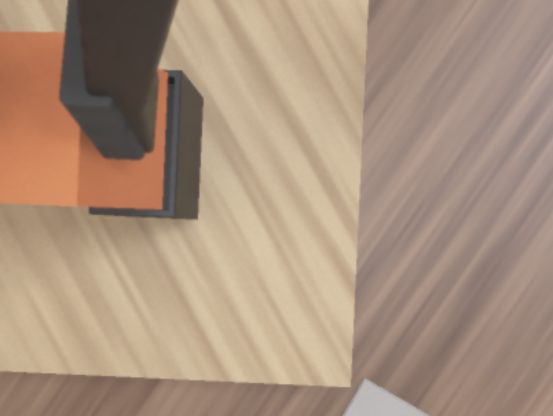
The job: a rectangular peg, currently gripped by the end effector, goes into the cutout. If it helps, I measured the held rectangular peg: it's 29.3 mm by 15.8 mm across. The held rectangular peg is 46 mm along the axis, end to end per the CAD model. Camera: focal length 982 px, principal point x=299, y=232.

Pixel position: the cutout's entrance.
x=135, y=142

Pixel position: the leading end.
x=129, y=139

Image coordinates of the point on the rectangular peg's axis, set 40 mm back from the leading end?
x=51, y=121

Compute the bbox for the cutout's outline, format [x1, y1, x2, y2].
[95, 73, 174, 211]

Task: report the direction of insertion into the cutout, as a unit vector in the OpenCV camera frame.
[0.00, -0.01, 1.00]

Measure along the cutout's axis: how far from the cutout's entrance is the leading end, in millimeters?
Hard to tell when looking along the axis: roughly 0 to 16 mm. A side view would help.

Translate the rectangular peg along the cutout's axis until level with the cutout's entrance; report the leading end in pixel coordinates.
x=134, y=142

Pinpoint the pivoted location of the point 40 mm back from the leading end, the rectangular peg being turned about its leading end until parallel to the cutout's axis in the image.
x=89, y=119

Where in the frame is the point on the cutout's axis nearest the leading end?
x=129, y=139

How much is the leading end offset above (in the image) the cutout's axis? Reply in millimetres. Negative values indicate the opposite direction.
0

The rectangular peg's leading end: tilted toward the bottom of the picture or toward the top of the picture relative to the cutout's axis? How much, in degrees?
0 degrees

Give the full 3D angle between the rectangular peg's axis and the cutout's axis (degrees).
10 degrees
